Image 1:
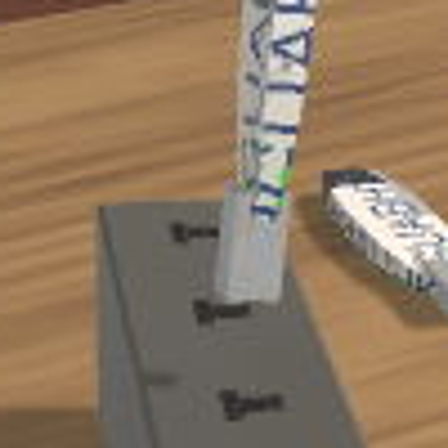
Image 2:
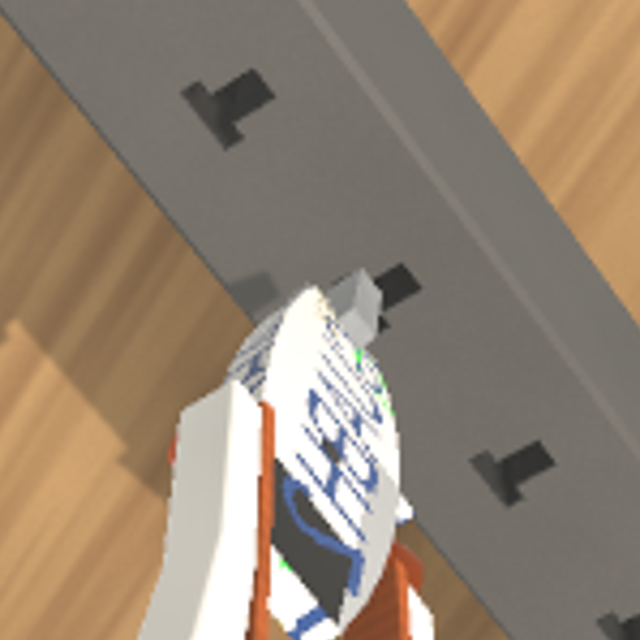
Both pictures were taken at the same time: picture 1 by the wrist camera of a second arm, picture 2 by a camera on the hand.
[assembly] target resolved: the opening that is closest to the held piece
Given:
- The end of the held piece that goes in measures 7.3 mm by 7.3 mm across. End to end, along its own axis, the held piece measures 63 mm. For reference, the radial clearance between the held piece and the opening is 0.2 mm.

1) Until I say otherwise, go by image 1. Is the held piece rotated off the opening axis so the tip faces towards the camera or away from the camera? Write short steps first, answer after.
If it were straight, the held piece would be seen about 64° from end-on
It's seen about 79° from end-on
Its back end leans 79 - 64 = 15° away from the camera, so its tip points towards the camera
=> Towards
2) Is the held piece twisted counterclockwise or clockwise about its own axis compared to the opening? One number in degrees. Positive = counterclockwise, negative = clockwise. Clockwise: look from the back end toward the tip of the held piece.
+4
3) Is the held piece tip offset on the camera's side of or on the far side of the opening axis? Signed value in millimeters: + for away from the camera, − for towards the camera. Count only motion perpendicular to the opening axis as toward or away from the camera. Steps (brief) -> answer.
Image 1: tip at [248, 297], opening at [253, 403]
Image 2: tip at [342, 300], opening at [381, 293]
Let g be the gap along the axis, d the offset away from image 1's camera, and s the offset to the right in image 1
s ≈ -1.0 mm
In image 1 it looks 13.4 mm out along the axis: 0.88 g + 0.48 d = 13.4
In image 2 it looks 0.7 mm out along the axis: 0.52 g - 0.78 d - 0.35 s = 0.7
Solving: g = 11.3 mm, d = 7.1 mm
=> +7.1
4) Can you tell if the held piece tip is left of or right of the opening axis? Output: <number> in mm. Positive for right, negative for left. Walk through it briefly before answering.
Tip at [248, 297], opening at [253, 403]
Gap along the axis ≈ 11.3 mm
Pushed straight in, it lands at [246, 377]
Its miss has a component of 7.8 px left
Scale that way ≈ 7.83 px/mm
Offset = 7.8 / 7.83 = 1.0 mm
=> -1.0
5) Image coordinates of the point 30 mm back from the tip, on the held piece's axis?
[272, 59]
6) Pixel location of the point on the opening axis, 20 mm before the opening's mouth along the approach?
[258, 259]
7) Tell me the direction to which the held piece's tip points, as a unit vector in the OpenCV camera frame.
[-0.10, 0.96, 0.25]
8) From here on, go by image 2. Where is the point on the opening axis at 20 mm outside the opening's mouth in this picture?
[381, 405]
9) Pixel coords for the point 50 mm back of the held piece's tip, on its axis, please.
[297, 509]
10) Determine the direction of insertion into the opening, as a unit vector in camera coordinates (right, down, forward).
[0.04, -0.41, 0.91]
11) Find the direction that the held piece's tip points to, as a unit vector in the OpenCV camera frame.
[0.08, -0.17, 0.98]
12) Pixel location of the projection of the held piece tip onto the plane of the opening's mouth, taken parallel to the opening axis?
[344, 242]
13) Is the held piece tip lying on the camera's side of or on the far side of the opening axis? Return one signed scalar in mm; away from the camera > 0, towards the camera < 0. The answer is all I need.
-6.0
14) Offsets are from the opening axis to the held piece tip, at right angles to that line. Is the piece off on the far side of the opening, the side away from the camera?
No
